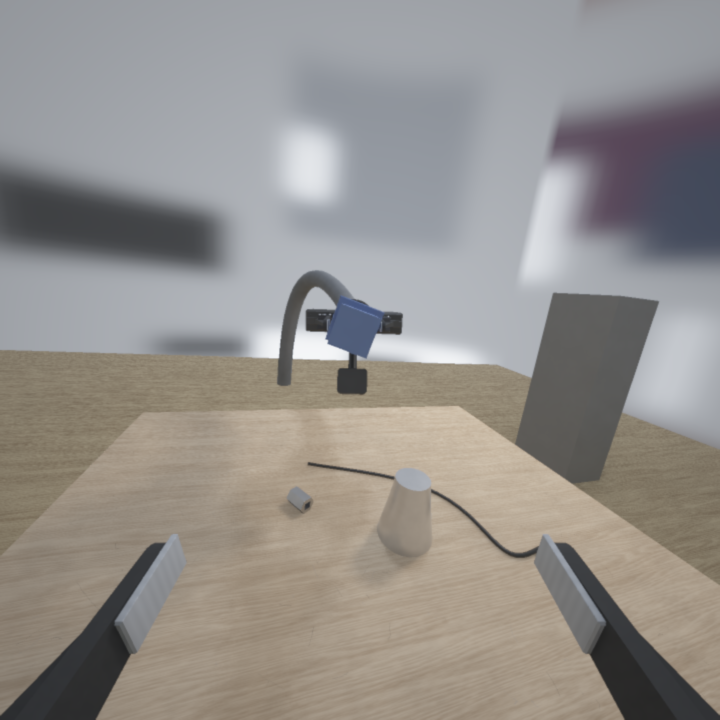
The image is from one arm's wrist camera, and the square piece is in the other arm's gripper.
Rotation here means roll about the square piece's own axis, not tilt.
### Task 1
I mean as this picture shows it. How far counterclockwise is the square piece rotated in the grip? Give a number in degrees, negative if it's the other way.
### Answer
-19
